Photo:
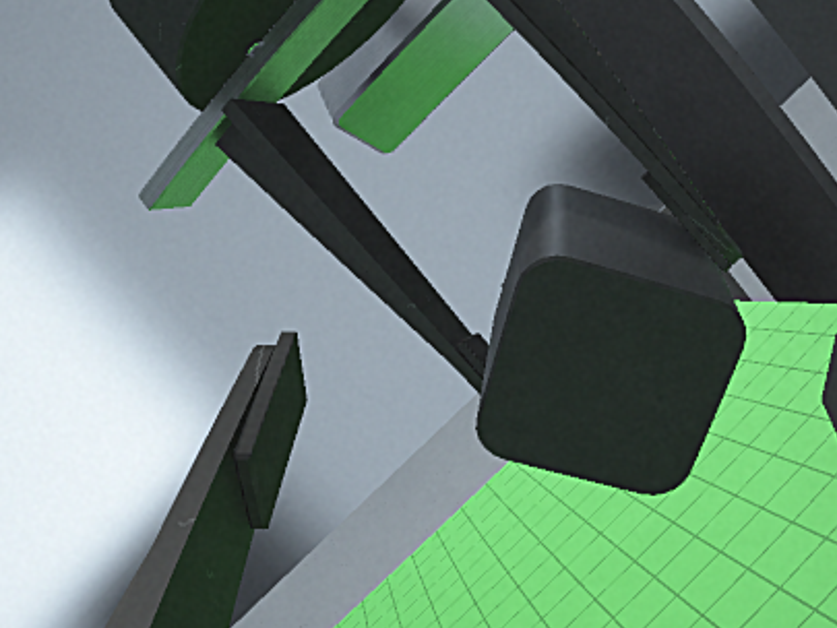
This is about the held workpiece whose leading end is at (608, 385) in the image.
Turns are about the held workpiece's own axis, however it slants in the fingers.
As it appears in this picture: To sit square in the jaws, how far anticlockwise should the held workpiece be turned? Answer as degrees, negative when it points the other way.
-30

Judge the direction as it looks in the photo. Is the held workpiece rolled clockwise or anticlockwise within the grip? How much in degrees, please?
30° anticlockwise

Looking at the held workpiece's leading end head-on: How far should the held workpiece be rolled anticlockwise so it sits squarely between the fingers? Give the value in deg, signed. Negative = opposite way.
-30

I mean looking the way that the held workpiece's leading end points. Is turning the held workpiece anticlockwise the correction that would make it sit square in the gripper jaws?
yes
